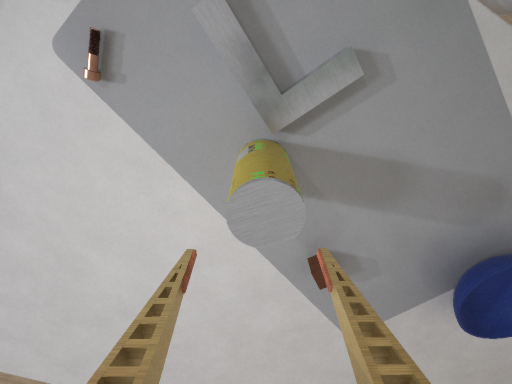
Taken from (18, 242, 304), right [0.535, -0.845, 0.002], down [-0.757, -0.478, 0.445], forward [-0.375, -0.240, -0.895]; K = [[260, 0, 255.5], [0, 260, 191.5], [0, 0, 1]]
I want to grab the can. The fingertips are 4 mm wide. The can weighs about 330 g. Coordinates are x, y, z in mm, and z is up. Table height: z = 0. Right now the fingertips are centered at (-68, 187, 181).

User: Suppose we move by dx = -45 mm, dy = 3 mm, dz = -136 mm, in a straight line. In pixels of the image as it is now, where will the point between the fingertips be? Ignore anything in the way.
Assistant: (232, 198)

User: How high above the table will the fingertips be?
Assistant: 45 mm

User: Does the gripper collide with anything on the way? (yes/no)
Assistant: yes

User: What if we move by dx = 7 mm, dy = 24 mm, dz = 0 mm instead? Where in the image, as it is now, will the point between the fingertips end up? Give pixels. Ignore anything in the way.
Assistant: (227, 225)

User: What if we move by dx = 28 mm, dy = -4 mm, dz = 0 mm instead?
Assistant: (289, 221)

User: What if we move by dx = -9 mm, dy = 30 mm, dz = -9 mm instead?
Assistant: (208, 231)

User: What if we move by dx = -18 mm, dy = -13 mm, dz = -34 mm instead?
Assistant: (257, 246)
